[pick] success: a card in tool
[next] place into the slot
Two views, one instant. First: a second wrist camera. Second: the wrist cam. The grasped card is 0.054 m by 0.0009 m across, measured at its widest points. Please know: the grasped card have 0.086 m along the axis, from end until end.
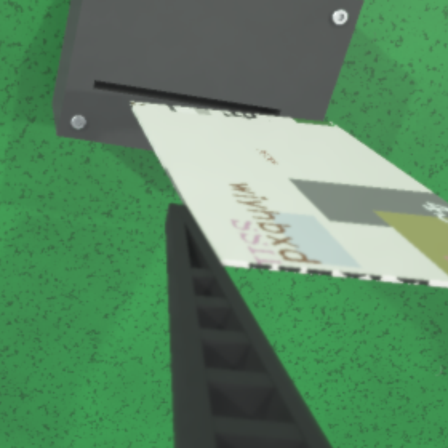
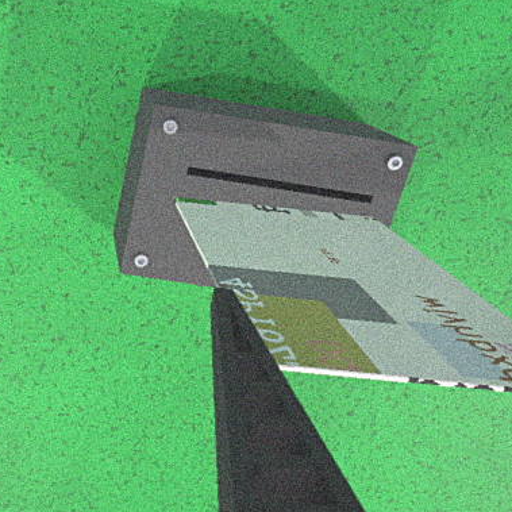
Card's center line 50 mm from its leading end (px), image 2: [344, 284]
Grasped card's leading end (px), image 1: [230, 113]
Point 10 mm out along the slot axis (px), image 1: [195, 108]
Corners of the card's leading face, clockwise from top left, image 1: [135, 101], [326, 121], [325, 124], [134, 105]
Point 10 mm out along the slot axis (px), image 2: [290, 194]
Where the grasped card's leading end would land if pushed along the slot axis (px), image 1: [212, 95]
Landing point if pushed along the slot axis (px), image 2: [255, 189]
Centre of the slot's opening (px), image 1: [187, 99]
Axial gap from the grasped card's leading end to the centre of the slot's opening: 18.7 mm
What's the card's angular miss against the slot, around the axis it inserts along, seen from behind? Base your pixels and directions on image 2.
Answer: 3 degrees counterclockwise
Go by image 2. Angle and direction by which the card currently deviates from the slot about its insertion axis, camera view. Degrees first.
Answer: 3° counterclockwise
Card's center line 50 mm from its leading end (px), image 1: [304, 185]
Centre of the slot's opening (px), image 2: [280, 185]
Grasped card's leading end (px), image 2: [273, 208]
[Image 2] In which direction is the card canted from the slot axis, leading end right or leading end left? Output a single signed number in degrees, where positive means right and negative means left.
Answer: 0
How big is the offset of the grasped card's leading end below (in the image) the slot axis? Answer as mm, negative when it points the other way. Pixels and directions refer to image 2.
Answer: 1.2
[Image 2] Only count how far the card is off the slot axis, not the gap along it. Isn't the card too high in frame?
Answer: No
